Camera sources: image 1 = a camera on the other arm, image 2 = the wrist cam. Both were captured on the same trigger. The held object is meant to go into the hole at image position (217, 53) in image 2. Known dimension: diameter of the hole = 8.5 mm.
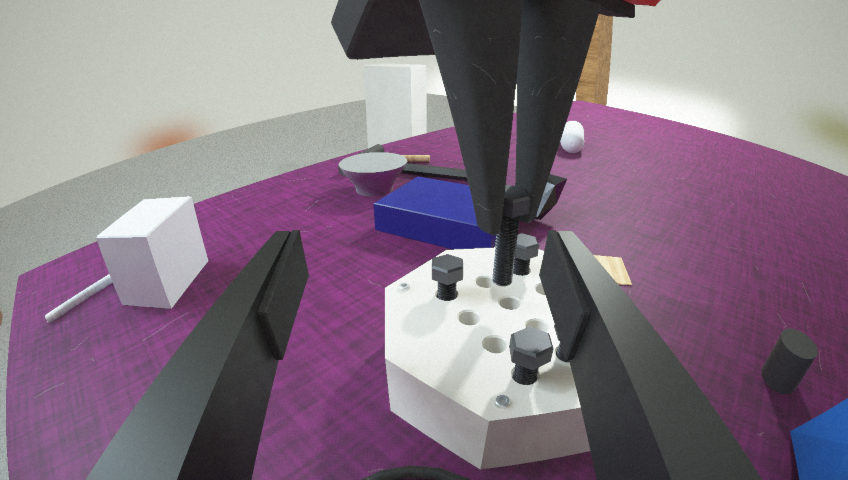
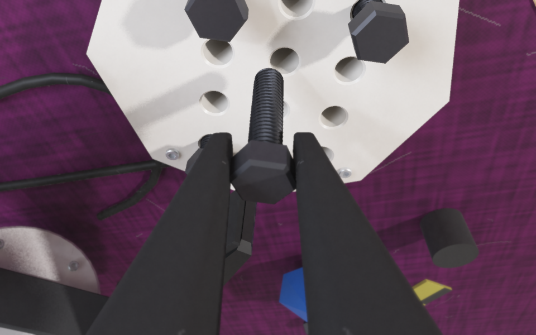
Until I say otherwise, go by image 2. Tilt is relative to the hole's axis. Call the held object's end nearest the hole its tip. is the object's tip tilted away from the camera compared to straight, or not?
no
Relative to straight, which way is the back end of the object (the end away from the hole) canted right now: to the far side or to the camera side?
Far side
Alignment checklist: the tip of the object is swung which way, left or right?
right
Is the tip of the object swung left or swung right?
It's swung right.
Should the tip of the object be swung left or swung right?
It should be swung left.
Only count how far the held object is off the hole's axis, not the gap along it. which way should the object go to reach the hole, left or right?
left
